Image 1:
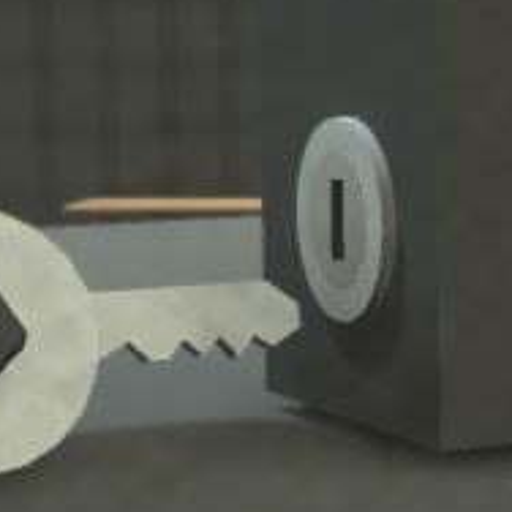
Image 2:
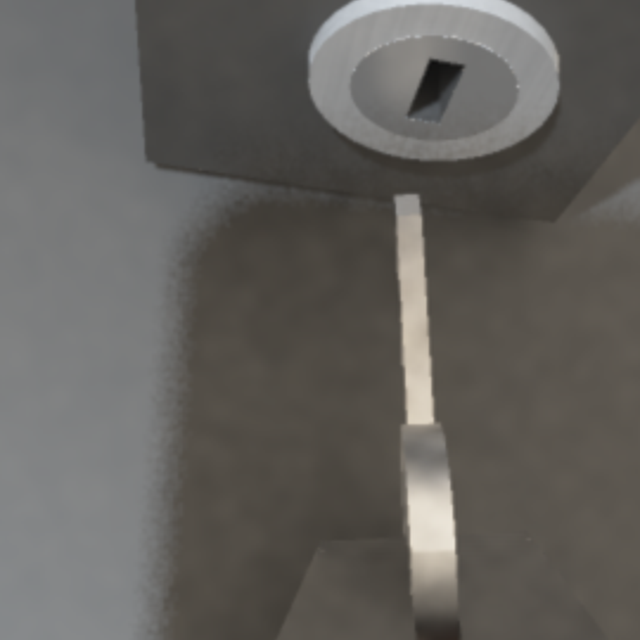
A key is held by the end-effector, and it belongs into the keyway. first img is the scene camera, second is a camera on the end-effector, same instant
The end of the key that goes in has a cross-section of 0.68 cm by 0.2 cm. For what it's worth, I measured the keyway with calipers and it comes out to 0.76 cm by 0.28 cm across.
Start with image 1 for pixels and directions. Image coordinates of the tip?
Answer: (294, 316)

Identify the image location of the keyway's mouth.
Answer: (337, 220)

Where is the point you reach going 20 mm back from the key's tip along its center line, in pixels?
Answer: (88, 333)

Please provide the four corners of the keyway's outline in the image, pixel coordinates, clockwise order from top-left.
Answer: (330, 178), (343, 180), (344, 262), (332, 259)

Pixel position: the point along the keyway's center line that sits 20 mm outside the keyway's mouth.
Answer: (129, 231)

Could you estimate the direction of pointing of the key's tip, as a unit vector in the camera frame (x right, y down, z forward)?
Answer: [0.84, -0.07, 0.54]

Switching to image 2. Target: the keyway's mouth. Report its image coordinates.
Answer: (434, 92)

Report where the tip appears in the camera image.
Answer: (406, 201)

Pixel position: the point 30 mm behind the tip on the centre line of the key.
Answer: (426, 556)

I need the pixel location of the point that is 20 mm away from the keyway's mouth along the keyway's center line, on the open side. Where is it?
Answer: (434, 343)

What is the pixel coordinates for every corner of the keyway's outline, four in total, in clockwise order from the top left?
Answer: (429, 57), (466, 64), (439, 123), (405, 117)

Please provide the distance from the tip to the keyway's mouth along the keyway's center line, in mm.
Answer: 4 mm

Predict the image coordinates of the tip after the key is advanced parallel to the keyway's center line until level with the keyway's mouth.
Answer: (406, 152)

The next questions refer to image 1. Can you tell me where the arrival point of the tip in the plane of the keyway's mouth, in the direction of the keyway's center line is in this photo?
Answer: (338, 312)

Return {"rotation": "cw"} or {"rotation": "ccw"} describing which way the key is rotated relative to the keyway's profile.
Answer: {"rotation": "ccw"}

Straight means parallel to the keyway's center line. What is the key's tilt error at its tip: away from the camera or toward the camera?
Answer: The tip is off by 3° away from the camera.

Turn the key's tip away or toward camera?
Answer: toward

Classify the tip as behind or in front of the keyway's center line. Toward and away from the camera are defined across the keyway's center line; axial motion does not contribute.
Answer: behind

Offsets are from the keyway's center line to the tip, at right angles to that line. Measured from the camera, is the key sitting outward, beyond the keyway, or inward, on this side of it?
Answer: Outward
